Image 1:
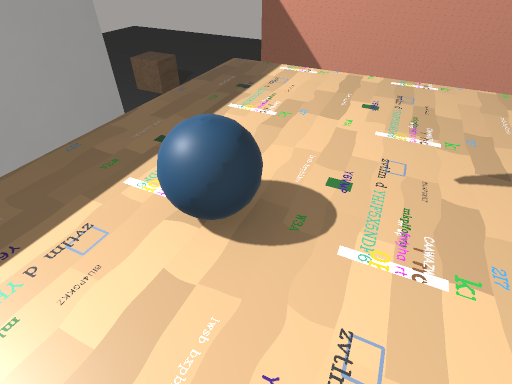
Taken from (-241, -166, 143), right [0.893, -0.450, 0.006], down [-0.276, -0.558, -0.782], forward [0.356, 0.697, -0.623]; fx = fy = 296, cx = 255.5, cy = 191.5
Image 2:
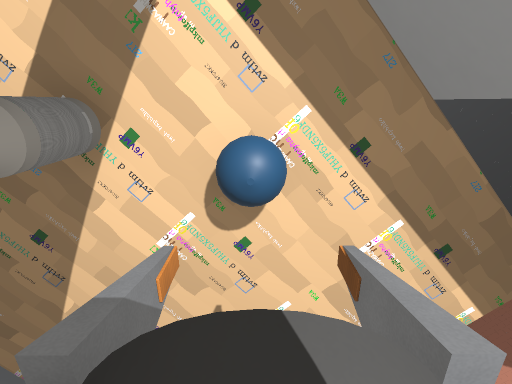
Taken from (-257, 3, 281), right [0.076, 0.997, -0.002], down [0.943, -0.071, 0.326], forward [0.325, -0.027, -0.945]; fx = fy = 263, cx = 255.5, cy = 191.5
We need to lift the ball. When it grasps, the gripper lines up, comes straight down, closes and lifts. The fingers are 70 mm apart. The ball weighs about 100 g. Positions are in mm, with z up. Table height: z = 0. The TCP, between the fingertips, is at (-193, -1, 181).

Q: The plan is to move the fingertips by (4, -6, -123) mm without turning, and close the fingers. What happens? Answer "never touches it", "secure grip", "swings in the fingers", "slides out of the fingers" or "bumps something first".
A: slides out of the fingers

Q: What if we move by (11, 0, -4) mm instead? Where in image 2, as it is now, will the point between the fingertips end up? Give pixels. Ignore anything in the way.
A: (259, 270)

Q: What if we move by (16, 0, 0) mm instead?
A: (260, 286)

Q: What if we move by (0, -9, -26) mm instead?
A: (240, 229)

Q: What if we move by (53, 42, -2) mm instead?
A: (347, 338)
